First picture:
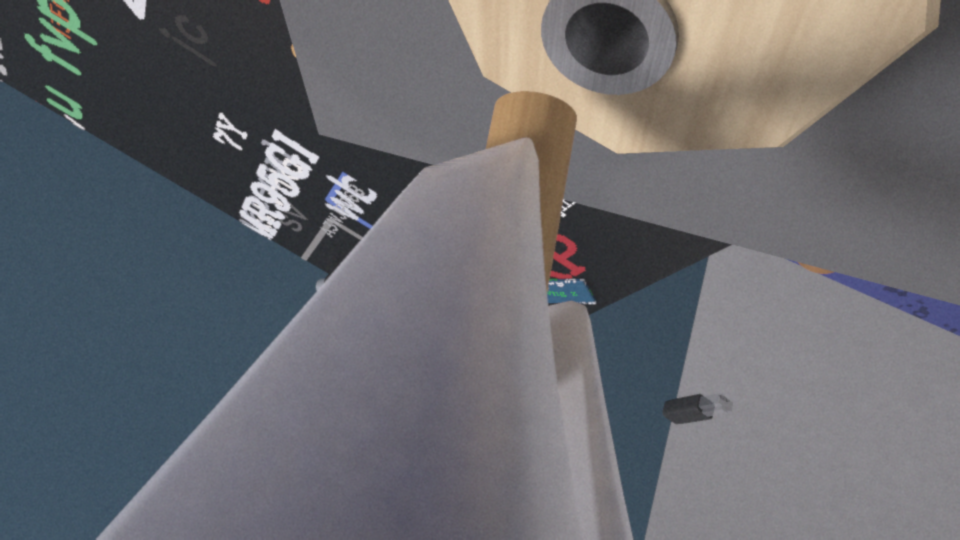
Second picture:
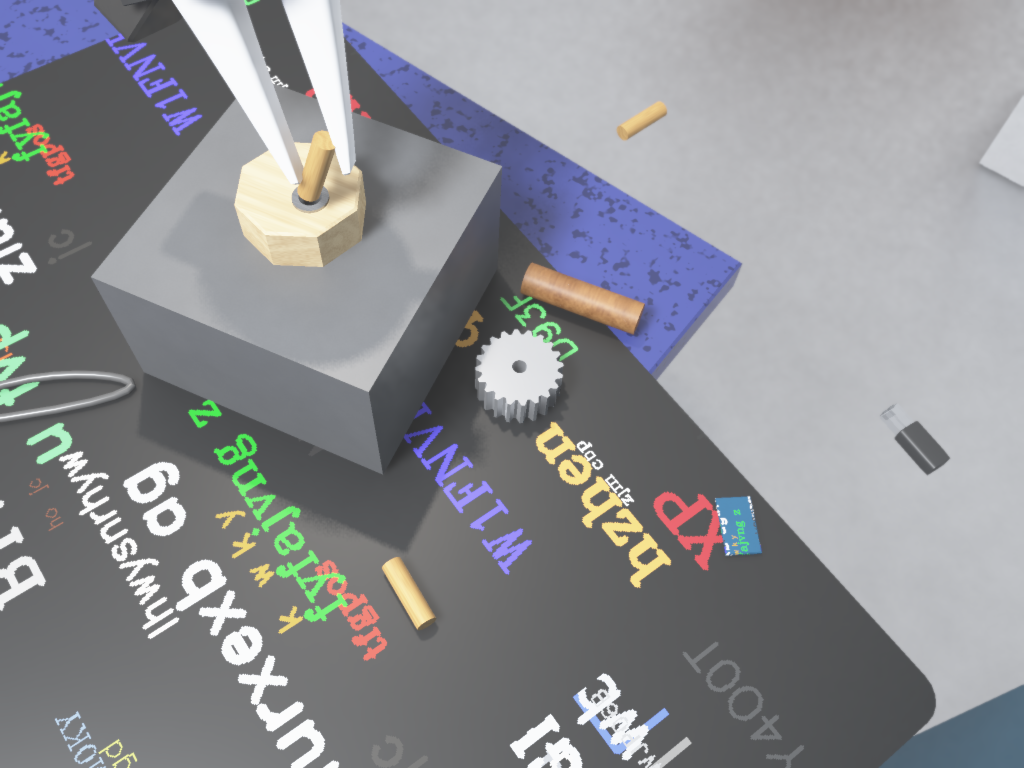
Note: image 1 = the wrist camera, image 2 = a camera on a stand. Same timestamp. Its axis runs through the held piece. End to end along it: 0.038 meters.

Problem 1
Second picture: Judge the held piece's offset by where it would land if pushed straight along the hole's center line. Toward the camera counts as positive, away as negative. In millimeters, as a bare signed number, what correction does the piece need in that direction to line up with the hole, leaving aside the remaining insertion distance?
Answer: -7.6
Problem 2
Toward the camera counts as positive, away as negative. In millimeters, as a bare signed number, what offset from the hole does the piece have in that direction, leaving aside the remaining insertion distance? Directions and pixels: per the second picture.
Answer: 7.6
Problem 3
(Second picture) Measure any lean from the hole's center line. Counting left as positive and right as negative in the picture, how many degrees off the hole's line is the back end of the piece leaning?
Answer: -18.4°
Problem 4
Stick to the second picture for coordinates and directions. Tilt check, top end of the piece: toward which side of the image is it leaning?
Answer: Right
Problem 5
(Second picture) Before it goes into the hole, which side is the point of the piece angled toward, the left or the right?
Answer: It's angled toward the left.
